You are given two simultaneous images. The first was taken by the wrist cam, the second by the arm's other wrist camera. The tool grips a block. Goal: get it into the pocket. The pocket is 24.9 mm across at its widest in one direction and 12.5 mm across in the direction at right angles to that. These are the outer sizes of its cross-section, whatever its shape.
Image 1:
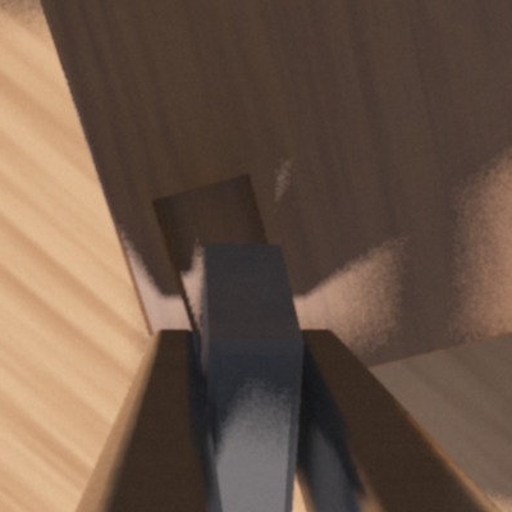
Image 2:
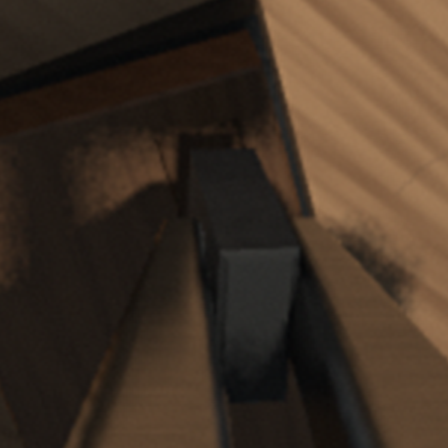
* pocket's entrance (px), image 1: [225, 274]
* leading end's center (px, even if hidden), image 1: [238, 323]
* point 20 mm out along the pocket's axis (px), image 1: [244, 354]
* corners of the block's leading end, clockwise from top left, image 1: [212, 247], [271, 249], [263, 395], [207, 393]
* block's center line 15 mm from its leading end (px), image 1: [245, 385]
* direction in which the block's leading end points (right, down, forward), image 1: [0.07, -0.31, 0.95]
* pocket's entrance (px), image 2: [217, 201]
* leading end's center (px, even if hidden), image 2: [218, 214]
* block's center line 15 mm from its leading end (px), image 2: [237, 276]
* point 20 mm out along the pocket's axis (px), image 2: [232, 274]
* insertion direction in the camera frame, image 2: [0.00, -0.35, 0.94]
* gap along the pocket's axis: 8.3 mm
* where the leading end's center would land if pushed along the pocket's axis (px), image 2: [212, 187]
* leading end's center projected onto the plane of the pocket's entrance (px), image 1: [231, 291]
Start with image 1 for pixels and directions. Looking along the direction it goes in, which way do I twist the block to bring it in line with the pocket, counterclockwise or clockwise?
Twist it 16.8° counterclockwise.
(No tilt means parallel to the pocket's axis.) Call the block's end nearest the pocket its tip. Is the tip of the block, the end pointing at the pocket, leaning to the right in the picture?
Yes
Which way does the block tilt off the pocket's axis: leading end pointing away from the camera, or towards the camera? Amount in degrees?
3.1° away
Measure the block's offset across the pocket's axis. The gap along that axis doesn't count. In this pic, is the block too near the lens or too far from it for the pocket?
Too far
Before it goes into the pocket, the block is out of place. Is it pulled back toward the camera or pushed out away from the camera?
Pushed out
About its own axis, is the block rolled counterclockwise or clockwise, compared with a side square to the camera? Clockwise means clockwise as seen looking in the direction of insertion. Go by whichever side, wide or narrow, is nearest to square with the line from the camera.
clockwise
